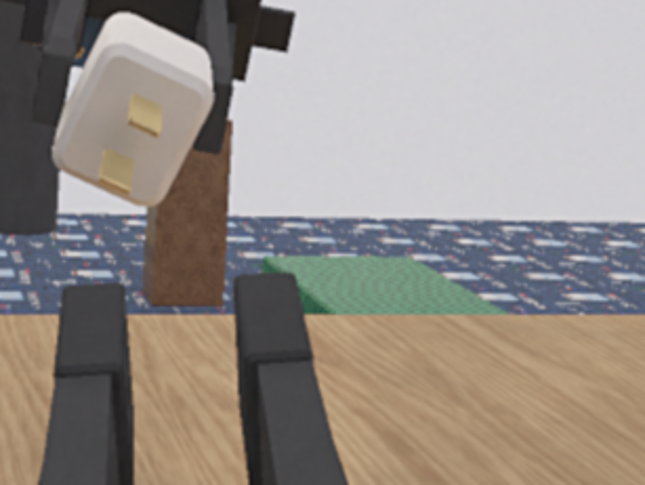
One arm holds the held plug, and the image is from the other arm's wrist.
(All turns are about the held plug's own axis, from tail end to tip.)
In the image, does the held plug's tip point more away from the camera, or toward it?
toward
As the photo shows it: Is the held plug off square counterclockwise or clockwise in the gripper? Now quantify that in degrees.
clockwise, 16°
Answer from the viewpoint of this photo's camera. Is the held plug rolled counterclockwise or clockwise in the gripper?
clockwise
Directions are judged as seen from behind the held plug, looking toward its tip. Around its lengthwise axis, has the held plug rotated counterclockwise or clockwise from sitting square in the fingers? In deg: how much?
counterclockwise, 16°
